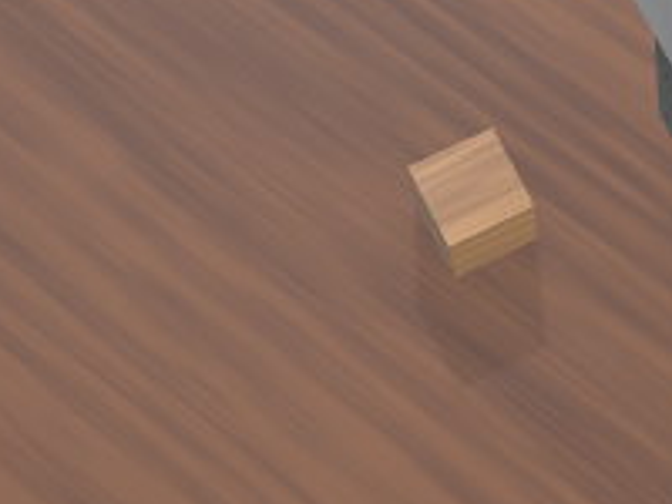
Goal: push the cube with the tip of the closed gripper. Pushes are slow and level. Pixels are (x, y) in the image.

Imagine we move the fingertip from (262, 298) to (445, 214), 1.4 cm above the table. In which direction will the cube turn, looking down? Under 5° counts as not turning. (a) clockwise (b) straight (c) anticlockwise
b
